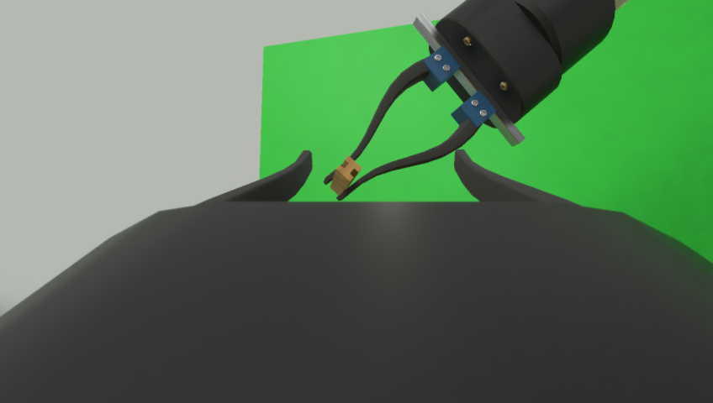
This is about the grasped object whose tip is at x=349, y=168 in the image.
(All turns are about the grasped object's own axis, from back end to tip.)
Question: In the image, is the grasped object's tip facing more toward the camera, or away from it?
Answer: toward
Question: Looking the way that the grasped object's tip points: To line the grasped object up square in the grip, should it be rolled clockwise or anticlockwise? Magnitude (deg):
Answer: 8 degrees anticlockwise
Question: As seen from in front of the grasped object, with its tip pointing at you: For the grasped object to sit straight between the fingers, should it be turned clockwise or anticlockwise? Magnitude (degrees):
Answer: 8 degrees clockwise
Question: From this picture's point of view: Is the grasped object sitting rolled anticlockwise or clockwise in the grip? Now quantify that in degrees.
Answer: 8 degrees anticlockwise
